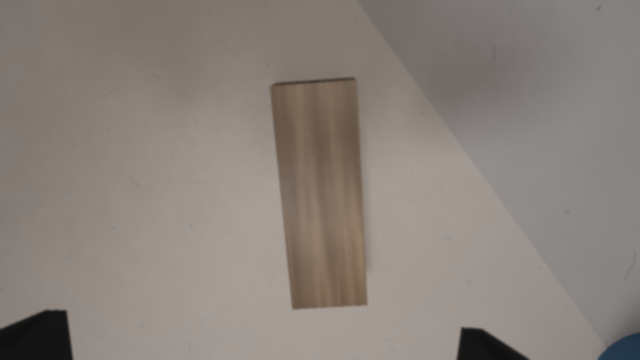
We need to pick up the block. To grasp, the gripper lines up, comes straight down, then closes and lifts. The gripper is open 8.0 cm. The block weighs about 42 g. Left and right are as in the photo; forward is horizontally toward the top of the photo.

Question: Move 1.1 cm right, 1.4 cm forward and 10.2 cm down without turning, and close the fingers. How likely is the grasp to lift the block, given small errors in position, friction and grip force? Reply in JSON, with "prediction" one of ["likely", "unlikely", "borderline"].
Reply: {"prediction": "likely"}

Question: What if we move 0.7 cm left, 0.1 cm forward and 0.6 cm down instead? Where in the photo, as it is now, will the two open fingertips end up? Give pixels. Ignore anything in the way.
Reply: [51, 323] and [415, 338]

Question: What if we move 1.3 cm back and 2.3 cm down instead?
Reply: [127, 332] and [428, 345]
